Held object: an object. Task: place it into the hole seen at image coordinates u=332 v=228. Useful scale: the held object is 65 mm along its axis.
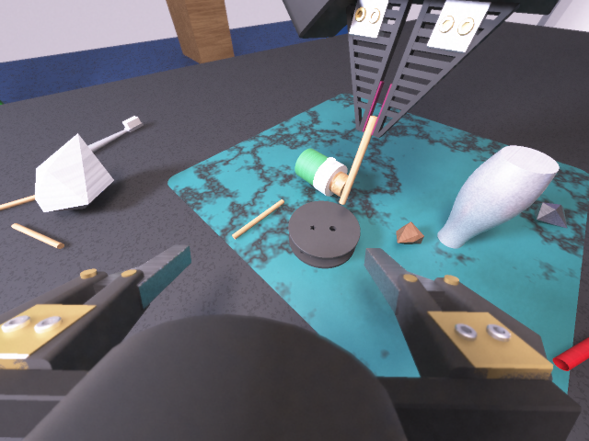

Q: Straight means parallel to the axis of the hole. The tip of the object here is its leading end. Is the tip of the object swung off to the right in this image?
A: No.
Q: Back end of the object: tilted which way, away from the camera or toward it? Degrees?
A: Away from the camera, 14°
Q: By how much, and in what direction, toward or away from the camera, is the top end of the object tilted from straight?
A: 14° away from the camera
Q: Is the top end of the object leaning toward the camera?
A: No
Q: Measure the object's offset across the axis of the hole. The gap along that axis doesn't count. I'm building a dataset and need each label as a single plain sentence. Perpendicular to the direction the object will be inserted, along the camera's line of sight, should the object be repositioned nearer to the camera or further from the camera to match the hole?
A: It should be repositioned nearer to the camera.
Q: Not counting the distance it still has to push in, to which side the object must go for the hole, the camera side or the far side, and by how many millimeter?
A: To the camera side, 8.1 mm.
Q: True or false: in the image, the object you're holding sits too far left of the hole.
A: False
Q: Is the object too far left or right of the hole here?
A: right
